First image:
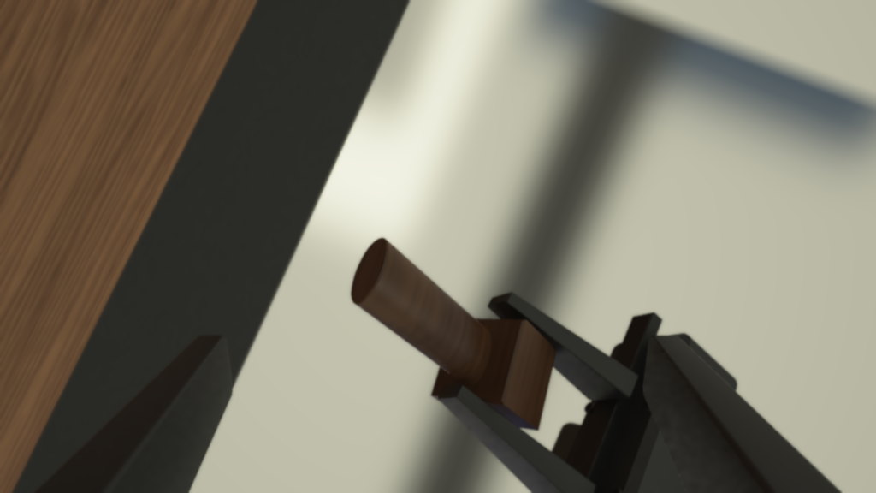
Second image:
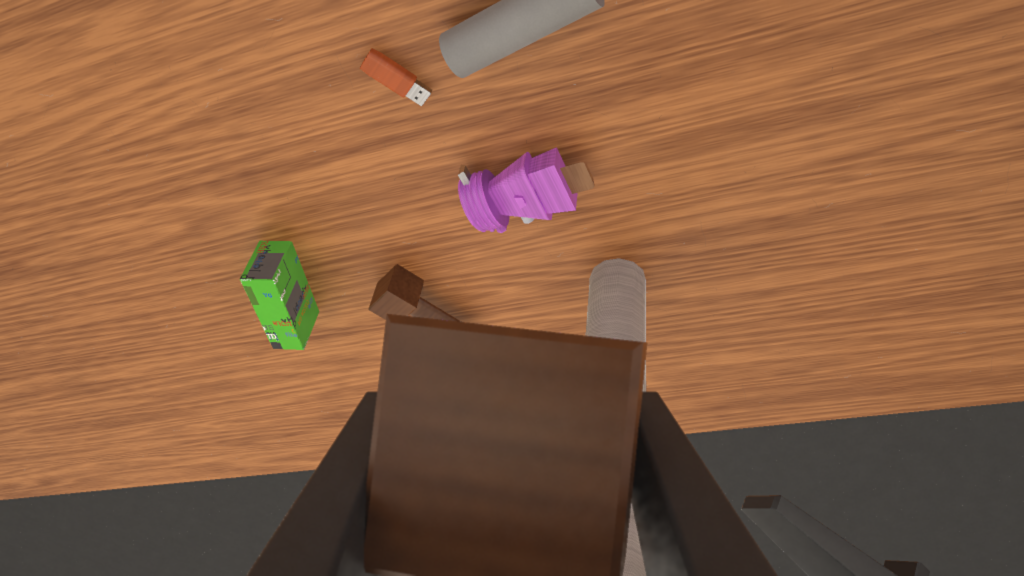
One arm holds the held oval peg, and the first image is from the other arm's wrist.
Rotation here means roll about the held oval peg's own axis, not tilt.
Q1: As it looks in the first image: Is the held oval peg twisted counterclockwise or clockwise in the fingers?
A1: counterclockwise

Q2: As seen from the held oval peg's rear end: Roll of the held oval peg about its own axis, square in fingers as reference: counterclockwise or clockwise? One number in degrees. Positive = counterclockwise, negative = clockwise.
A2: -6

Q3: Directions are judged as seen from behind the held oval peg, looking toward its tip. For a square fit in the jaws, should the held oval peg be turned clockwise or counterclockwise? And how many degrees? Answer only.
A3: counterclockwise, 6°
